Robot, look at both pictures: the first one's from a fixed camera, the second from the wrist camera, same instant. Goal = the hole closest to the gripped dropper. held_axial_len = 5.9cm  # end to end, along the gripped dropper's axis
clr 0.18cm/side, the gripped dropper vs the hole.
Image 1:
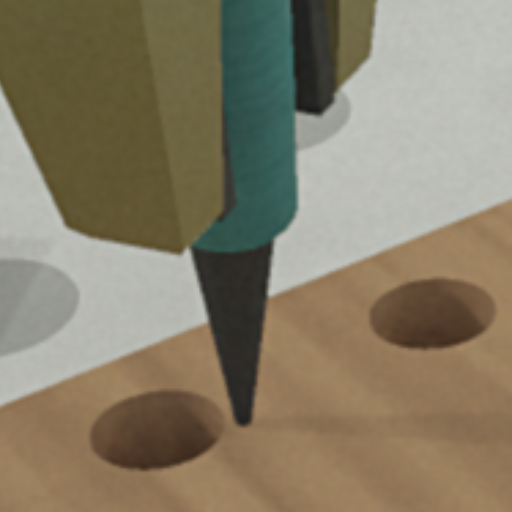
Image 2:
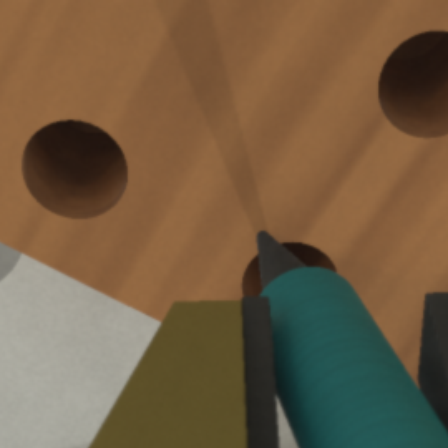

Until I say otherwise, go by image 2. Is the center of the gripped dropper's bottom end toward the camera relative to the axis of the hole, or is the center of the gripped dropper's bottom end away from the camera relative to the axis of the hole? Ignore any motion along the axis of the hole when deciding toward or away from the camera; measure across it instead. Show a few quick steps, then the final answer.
Image 2: leading end at [262, 237], hole at [290, 286]
Image 1: leading end at [243, 419], hole at [157, 429]
Let g be the gap along the axis, d the offset away from image 2's camera, and s the offset to the right in image 2
s ≈ -2.6 mm
In image 2 it looks -5.4 mm out along the axis: 0.5 g + 0.87 d + 0.02 s = -5.4
In image 1 it looks -0.4 mm out along the axis: 0.82 g + 0.29 d - 0.49 s = -0.4
Solving: g = 0.2 mm, d = -6.2 mm
So: toward

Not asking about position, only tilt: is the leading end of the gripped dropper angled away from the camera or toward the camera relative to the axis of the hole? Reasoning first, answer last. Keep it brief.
If it were straight, the gripped dropper would be seen about 28° from end-on
It's seen about 21° from end-on
Its back end leans 28 - 21 = 7° toward the camera, so its leading end points away from the camera
So: away

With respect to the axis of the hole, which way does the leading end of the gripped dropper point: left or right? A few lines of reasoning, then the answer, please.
Leading end at [262, 237]
30 mm back along its center line: [322, 350]
If it were straight, that would be at [273, 398]
The difference has a component of 52.5 px right
At about 11.47 px/mm, that's 52.5 / 11.47 = 4.6 mm
Its back end leans asin(4.6 / 30) = 9° that way, so its leading end points left
So: left

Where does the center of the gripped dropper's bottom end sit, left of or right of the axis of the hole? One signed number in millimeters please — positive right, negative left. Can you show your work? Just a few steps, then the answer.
Leading end at [262, 237], hole at [290, 286]
Gap along the axis ≈ 0.3 mm
Pushed straight in, it lands at [262, 235]
Its miss has a component of 23.7 px left
Scale that way ≈ 9.16 px/mm
Offset = 23.7 / 9.16 = 2.6 mm
So: -2.6

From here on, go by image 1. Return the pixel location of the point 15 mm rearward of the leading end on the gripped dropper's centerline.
[234, 285]

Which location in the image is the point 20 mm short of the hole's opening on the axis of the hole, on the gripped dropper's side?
[123, 217]

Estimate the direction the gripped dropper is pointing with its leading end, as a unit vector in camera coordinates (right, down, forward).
[-0.04, 0.73, 0.69]

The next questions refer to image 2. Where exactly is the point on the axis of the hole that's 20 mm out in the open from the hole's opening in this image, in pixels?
[300, 389]

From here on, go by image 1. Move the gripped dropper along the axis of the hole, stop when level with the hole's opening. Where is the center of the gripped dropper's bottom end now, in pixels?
[243, 423]
